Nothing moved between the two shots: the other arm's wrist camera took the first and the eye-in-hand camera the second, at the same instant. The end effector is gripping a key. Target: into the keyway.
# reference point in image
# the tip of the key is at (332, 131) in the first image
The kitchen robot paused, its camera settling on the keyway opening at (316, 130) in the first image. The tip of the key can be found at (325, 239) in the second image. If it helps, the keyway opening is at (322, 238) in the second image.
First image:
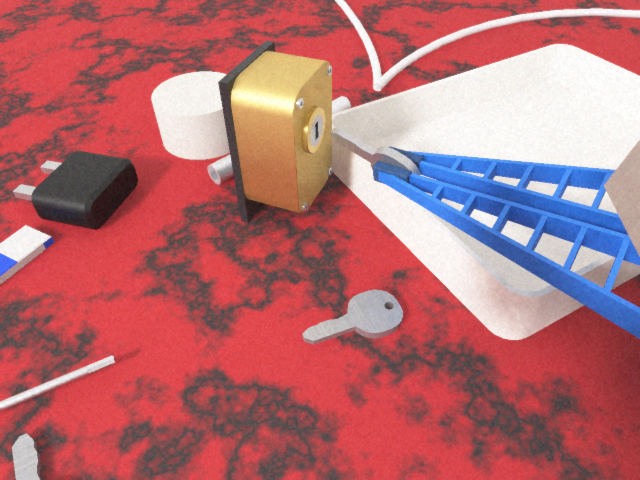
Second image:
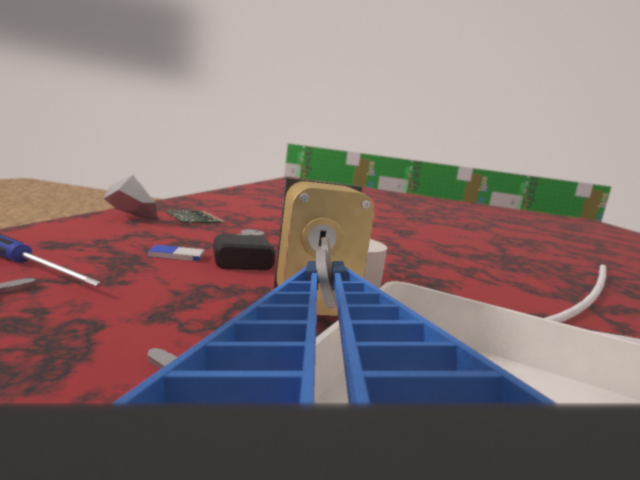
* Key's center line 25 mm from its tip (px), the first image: (380, 160)
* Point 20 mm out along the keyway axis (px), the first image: (359, 139)
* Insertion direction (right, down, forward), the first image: [-0.92, -0.26, 0.30]
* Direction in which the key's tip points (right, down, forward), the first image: [-0.82, -0.55, 0.17]
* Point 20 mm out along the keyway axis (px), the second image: (331, 249)
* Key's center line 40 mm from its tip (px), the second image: (327, 290)
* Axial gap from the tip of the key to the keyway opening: 7.4 mm
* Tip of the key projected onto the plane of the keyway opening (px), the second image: (322, 235)
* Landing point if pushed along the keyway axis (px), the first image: (316, 127)
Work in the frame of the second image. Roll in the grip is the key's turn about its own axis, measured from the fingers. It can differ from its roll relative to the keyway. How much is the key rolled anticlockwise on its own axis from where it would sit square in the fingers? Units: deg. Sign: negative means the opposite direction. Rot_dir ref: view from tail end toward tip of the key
13
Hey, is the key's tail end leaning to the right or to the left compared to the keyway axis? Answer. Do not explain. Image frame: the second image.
Left
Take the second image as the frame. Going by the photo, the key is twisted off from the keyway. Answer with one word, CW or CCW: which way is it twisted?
CCW
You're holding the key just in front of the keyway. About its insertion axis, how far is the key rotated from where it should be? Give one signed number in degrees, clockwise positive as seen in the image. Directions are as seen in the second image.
-22°
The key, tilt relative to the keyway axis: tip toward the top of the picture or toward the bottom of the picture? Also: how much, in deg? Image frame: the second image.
Up, 15 degrees
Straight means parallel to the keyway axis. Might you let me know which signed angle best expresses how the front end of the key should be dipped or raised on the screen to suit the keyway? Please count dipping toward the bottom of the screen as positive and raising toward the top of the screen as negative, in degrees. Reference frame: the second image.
+15°
